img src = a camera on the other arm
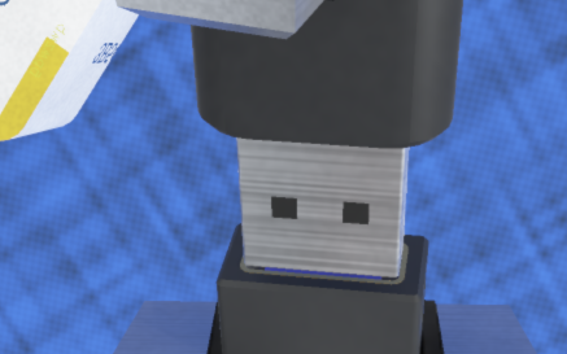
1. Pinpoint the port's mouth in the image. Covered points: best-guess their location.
[324, 257]

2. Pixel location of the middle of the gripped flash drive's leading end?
[324, 256]

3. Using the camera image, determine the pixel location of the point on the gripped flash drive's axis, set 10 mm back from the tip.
[324, 142]

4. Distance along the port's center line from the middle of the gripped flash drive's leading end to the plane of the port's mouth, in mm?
2.4 mm

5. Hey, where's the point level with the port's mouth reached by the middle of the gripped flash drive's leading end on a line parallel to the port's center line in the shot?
[324, 281]

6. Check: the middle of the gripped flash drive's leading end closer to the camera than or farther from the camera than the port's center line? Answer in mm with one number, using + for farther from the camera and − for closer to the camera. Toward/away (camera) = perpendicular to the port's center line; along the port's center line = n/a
-3.3

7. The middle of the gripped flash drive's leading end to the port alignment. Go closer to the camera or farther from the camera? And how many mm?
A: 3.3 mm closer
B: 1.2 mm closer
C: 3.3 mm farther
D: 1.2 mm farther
C

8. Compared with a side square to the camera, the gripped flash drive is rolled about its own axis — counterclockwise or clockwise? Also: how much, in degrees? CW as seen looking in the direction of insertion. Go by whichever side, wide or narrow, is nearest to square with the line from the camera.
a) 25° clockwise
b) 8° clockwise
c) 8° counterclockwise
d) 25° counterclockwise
b
